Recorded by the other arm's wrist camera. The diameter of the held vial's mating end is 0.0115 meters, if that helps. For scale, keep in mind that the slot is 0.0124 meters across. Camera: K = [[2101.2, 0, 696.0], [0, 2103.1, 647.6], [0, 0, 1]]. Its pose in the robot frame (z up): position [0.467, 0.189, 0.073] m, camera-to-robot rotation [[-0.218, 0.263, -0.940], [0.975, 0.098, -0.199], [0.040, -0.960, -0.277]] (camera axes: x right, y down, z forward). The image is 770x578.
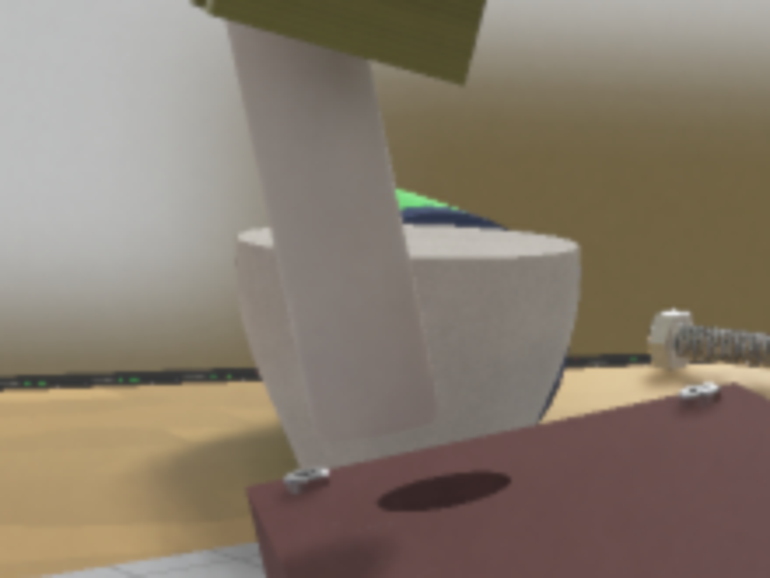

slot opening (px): [443, 491]
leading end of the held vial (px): [379, 429]
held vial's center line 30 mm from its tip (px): [308, 89]
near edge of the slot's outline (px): [447, 507]
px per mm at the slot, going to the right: 11.0
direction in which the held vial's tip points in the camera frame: [0.17, 0.96, 0.23]
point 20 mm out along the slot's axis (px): [401, 274]
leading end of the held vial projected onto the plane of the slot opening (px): [393, 501]
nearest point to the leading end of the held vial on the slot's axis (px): [429, 419]

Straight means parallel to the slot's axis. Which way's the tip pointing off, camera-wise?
Toward the camera.

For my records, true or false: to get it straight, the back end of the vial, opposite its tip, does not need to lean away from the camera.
True

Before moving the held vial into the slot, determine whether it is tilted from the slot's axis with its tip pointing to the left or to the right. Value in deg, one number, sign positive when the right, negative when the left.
0

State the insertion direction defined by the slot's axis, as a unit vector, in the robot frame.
[-0.10, 0.17, -0.98]

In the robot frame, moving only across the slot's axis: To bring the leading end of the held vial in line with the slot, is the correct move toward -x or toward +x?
-x

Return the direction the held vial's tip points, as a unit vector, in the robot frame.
[0.00, 0.22, -0.98]

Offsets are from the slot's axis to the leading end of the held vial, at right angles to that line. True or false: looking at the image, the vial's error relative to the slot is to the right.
False

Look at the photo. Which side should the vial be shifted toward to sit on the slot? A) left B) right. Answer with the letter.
B
